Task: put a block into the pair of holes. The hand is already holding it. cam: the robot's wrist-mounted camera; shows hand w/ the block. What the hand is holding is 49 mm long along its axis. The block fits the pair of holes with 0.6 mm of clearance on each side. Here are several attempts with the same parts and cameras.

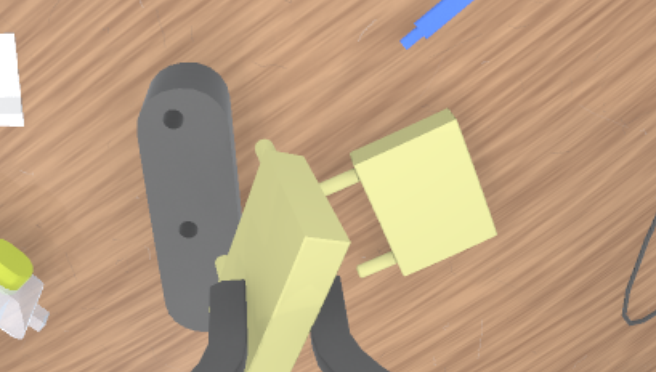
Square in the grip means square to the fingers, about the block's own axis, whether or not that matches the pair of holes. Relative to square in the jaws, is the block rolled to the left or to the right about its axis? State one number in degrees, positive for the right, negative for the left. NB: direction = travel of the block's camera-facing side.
22.0
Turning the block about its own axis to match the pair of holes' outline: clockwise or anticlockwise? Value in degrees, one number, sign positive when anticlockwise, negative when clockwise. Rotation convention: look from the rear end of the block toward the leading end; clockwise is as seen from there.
21.7
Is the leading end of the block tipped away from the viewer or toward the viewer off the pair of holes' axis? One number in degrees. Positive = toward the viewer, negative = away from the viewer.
2.6
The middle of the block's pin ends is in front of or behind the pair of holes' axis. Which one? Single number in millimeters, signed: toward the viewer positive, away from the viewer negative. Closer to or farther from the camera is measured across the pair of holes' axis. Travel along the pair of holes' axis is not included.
3.3

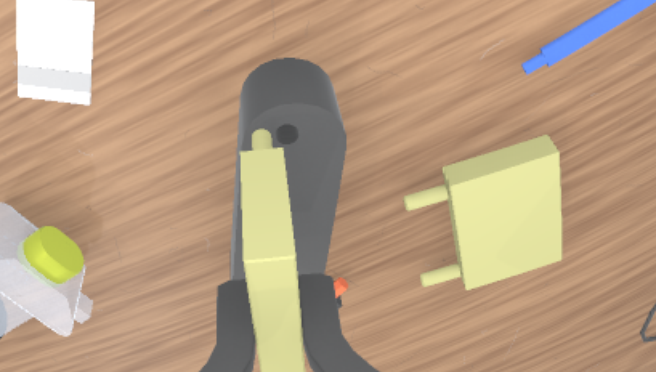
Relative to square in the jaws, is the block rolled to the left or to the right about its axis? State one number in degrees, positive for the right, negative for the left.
-1.6
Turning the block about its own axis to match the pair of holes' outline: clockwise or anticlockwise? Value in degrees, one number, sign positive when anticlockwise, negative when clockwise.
-9.5
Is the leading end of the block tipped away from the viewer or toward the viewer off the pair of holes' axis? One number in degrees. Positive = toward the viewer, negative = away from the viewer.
0.0

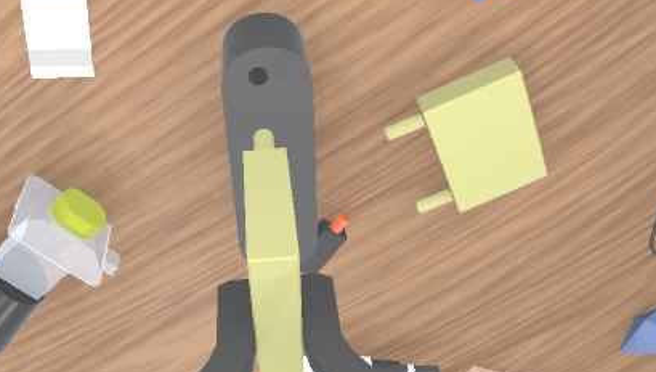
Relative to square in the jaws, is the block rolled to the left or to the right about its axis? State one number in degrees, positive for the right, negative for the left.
0.0
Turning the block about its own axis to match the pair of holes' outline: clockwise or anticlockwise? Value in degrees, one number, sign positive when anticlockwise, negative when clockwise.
0.0
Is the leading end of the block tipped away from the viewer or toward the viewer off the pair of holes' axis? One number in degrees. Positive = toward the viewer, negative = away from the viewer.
0.0
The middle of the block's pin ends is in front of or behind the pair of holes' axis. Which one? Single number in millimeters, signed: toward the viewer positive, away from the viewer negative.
0.0
